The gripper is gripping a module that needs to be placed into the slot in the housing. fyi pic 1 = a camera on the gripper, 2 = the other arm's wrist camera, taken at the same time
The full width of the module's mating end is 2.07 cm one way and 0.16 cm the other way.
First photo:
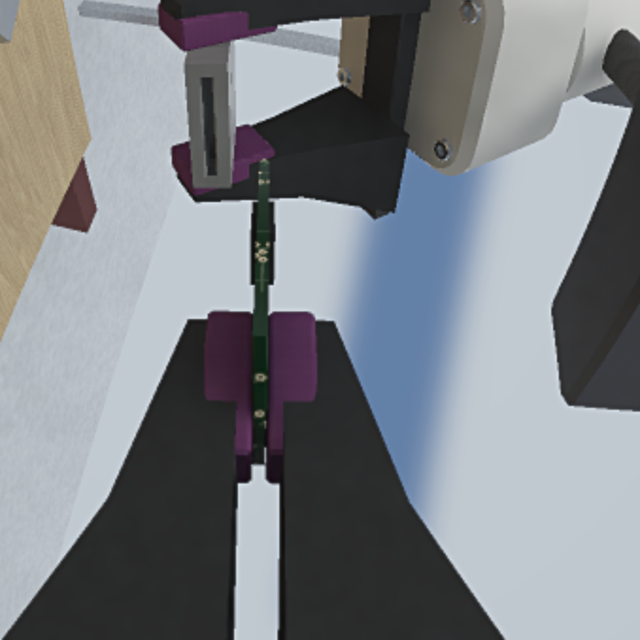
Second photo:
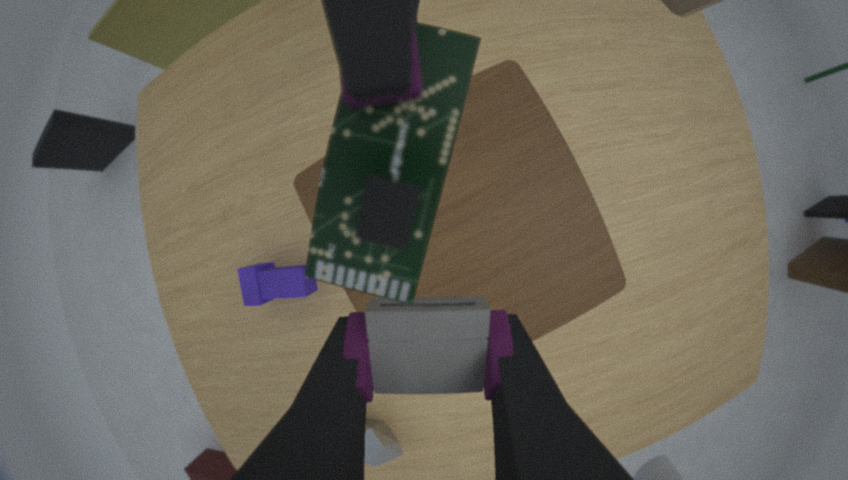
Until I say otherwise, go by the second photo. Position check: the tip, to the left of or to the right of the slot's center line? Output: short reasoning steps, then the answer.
Tip at (358, 289), slot at (427, 303)
Gap along the axis ≈ 7.6 mm
Pushed straight in, it lands at (361, 325)
Its miss has a component of 66.9 px to the left
Scale that way ≈ 4.86 px/mm
Offset = 66.9 / 4.86 = 13.8 mm
Answer: Left

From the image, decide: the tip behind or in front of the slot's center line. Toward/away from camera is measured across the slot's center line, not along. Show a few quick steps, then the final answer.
The second photo: tip at (358, 289), slot at (427, 303)
The first photo: tip at (263, 212), slot at (209, 130)
Let g be the gap along the axis, d the offset away from the second photo's camera, and s the offset to the right in the second photo
s ≈ -13.7 mm
In the second photo it looks 2.6 mm out along the axis: 0.9 g + 0.43 d + 0.05 s = 2.6
In the first photo it looks 11.8 mm across the axis (right is positive): -0.96 d - 0.27 s = 11.8
Solving: g = 7.7 mm, d = -8.4 mm
Answer: In front

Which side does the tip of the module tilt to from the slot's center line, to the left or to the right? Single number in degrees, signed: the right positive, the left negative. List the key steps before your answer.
Tip at (358, 289)
30 mm back along its center line: (394, 124)
If it were straight, that would be at (349, 121)
The difference has a component of 46.0 px to the right
At about 5.95 px/mm, that's 46.0 / 5.95 = 7.7 mm
Its rear end leans asin(7.7 / 30) = 15° that way, so its tip points to the left
Answer: -15
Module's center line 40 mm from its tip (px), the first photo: (260, 355)
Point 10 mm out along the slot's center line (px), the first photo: (204, 163)
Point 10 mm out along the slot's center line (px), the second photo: (426, 260)
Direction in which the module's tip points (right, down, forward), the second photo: [-0.24, 0.94, 0.22]
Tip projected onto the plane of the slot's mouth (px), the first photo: (263, 186)

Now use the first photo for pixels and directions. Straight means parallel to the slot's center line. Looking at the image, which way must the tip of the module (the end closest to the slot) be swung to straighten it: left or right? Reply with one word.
left

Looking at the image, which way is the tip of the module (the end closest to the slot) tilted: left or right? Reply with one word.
right
